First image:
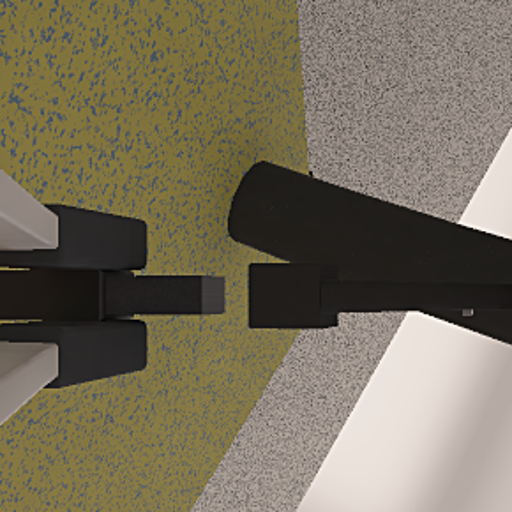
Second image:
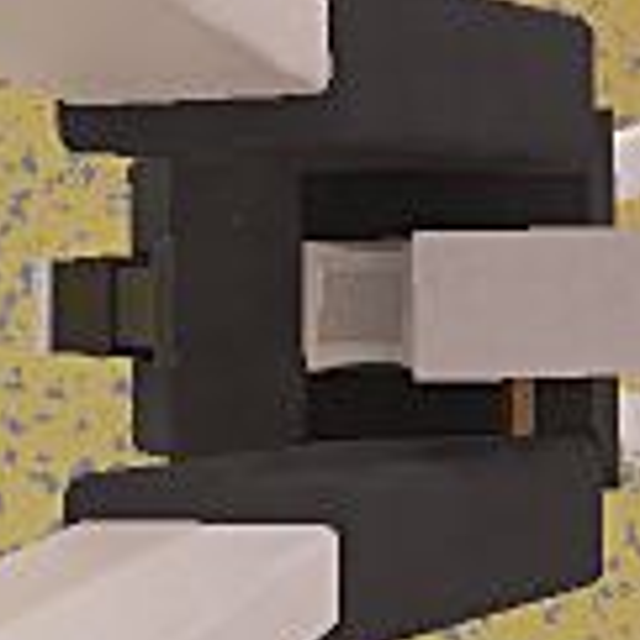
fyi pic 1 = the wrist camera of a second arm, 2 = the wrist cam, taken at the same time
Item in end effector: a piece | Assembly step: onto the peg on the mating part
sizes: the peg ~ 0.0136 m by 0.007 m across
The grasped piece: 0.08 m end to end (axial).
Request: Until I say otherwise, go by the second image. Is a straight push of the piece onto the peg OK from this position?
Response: Yes. It's lined up and straight, so slide it straight on.
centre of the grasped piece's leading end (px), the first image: (260, 295)
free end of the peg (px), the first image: (214, 295)
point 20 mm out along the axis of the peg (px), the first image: (324, 295)
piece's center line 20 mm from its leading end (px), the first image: (375, 295)
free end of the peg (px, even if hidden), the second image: (233, 304)
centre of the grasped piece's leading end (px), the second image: (255, 304)
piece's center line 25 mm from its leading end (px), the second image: (331, 303)
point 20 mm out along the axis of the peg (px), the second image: (287, 304)
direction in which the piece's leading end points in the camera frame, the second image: [-0.35, 0.02, 0.94]
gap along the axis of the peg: 8.6 mm
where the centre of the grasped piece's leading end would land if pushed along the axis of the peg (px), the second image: (233, 304)
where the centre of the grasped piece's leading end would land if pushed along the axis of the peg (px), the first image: (214, 295)
